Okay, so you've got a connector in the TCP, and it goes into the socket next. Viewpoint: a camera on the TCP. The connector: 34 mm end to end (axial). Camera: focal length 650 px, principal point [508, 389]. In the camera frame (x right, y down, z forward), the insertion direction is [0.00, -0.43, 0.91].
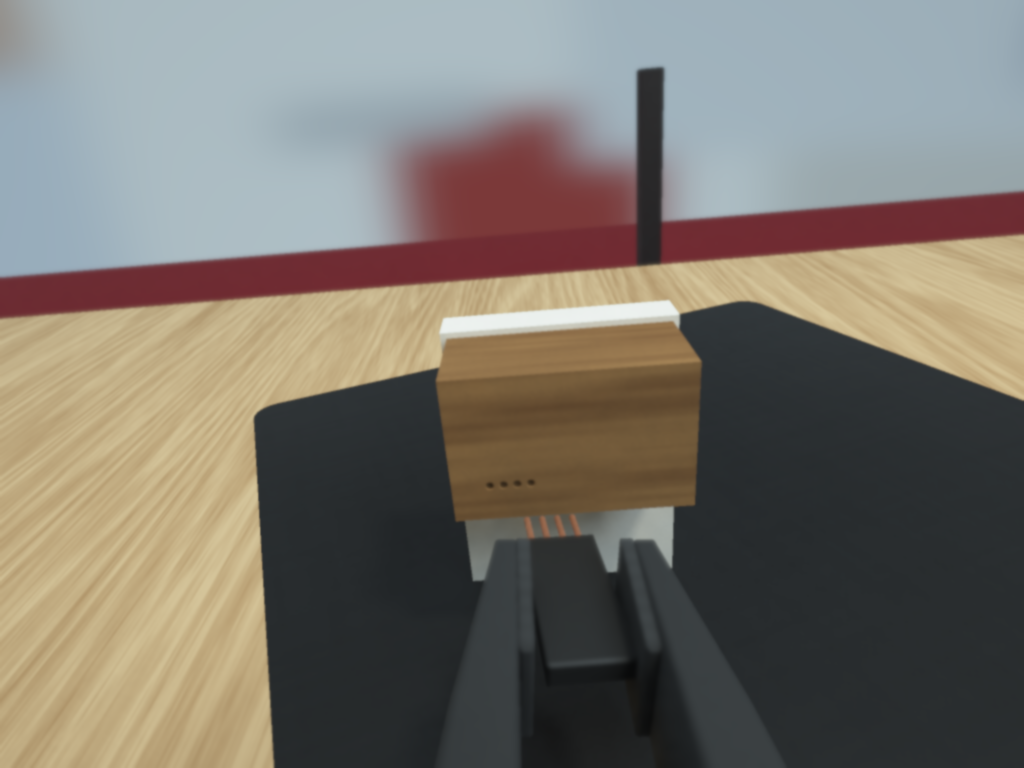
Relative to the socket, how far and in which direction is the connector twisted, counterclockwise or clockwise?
It's twisted 5° clockwise.
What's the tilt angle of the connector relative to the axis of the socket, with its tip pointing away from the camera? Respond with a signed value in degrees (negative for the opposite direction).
3
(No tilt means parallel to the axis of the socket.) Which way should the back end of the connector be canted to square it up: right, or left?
It should be canted left.
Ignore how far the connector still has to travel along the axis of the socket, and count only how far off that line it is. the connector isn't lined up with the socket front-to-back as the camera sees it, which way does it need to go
back, away from the camera
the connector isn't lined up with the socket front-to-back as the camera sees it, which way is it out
forward, toward the camera
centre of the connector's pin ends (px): [549, 518]
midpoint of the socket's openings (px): [510, 484]
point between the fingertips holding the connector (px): [572, 578]
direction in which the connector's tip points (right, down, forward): [-0.10, -0.37, 0.92]
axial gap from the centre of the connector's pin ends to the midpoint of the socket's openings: 12 mm
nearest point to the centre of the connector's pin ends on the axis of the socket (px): [510, 523]
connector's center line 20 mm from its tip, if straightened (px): [557, 604]
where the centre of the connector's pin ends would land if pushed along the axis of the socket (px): [545, 480]
